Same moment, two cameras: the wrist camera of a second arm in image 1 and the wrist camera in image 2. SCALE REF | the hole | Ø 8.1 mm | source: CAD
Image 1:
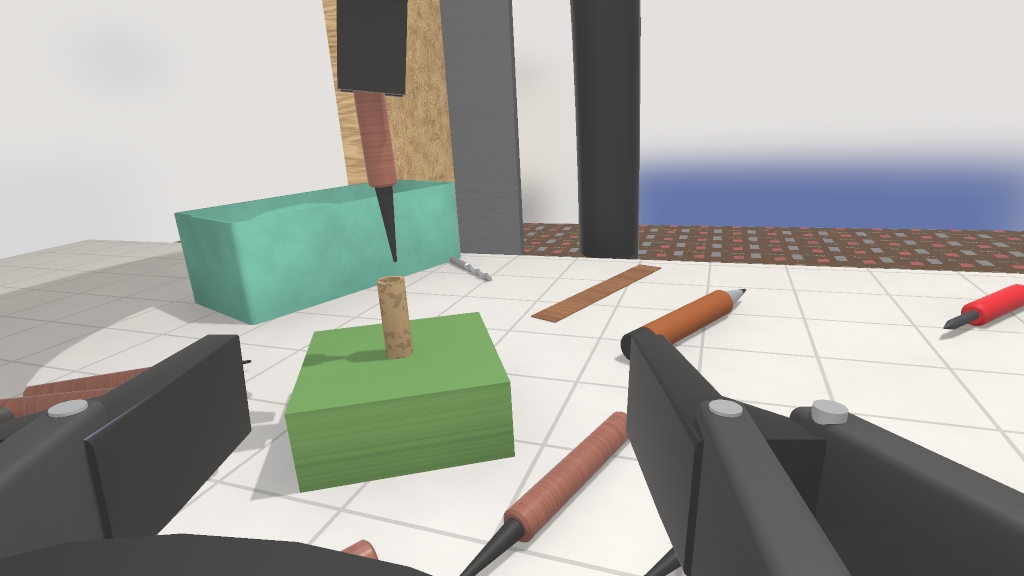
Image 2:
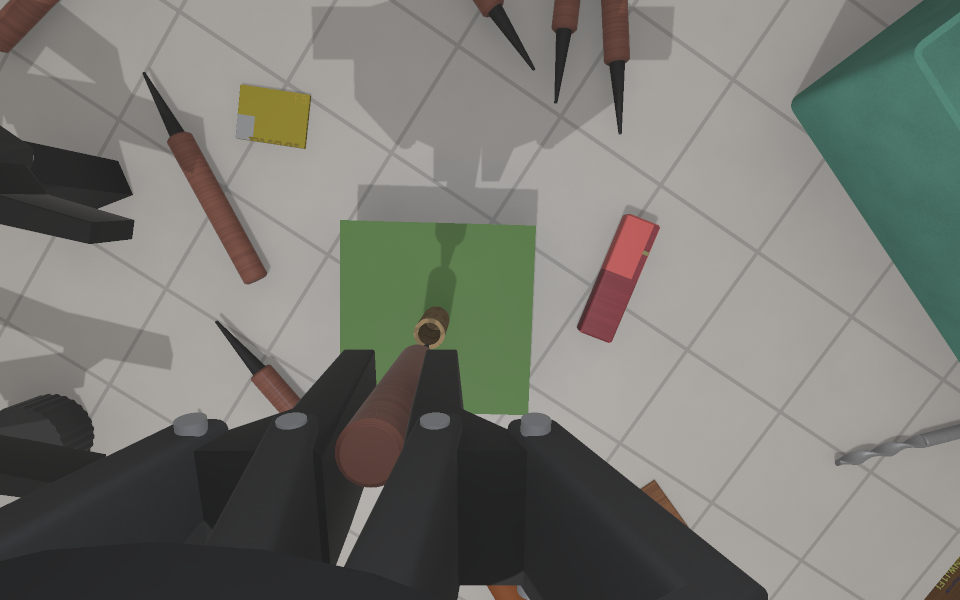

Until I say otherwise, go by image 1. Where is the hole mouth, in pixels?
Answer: (390, 279)
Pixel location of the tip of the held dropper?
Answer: (395, 261)
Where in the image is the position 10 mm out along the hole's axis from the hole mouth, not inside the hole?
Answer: (387, 256)
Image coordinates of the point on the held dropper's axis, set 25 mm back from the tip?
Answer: (385, 200)
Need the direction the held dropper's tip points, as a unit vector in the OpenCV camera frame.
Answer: [0.09, 0.95, 0.31]
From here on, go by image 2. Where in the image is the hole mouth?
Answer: (429, 333)
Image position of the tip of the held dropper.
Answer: (427, 345)
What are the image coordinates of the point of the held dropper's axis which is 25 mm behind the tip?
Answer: (419, 359)
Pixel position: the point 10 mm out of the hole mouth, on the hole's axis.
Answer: (426, 338)
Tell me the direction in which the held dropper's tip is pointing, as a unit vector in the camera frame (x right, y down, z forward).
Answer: [0.00, -0.09, 1.00]
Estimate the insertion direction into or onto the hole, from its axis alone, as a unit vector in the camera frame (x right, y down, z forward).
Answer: [0.00, -0.12, 0.99]
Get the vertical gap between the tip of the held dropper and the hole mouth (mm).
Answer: 7.4
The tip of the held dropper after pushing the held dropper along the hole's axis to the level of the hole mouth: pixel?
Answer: (428, 341)
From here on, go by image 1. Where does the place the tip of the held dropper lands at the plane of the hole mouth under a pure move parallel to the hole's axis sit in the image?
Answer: (397, 278)
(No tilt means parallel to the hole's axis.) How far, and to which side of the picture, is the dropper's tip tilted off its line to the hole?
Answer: 1.9° to the right
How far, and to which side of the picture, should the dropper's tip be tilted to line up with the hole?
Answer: 1.9° to the left
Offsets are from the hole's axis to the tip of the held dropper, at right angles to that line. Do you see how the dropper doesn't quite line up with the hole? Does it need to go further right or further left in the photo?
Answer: It needs to go further left.
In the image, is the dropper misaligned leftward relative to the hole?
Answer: No
